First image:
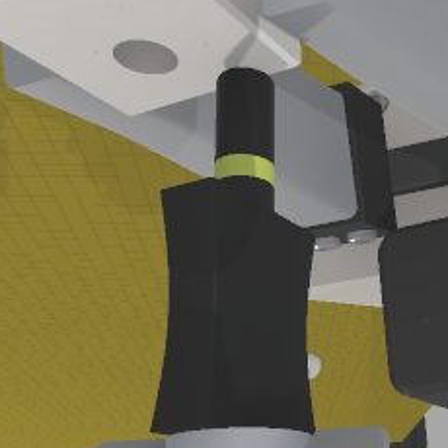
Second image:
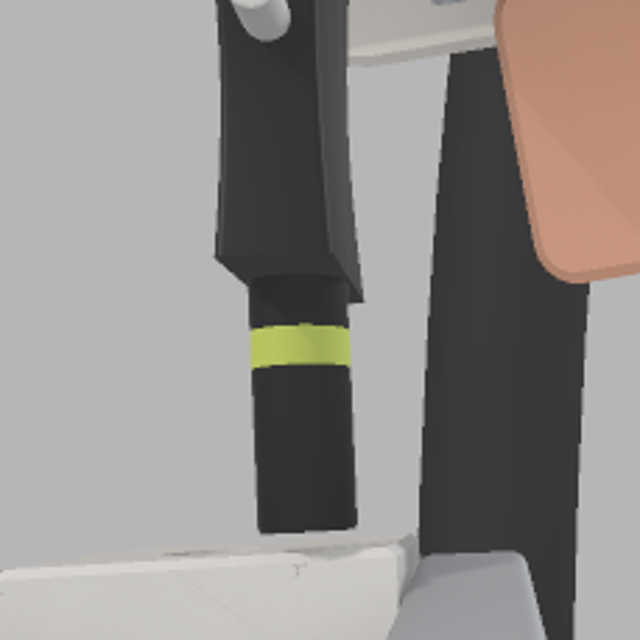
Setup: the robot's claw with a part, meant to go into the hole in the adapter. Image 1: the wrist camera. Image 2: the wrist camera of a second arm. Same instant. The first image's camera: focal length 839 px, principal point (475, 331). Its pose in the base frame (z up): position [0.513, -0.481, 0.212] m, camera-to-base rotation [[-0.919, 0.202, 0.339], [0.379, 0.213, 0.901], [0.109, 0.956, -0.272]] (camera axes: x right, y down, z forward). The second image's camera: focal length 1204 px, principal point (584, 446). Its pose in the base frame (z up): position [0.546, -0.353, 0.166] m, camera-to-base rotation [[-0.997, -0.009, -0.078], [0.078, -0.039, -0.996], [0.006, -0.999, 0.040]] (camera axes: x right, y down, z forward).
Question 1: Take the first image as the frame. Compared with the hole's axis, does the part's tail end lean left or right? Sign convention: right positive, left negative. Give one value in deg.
0

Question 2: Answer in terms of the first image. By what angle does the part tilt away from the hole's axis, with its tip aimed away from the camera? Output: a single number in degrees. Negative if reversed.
1
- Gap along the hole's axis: 1 mm
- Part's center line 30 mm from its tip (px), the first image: (241, 385)
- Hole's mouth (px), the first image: (145, 57)
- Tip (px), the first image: (246, 81)
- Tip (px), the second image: (308, 531)
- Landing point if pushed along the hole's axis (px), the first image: (246, 72)
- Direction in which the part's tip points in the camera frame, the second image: [0.05, 1.00, -0.04]
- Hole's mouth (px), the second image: (213, 551)
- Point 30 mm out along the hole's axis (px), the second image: (190, 59)
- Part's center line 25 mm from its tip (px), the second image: (289, 88)

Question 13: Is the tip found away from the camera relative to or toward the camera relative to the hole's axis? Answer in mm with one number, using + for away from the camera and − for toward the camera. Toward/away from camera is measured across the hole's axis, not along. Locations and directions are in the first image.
0
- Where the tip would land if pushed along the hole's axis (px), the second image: (309, 550)
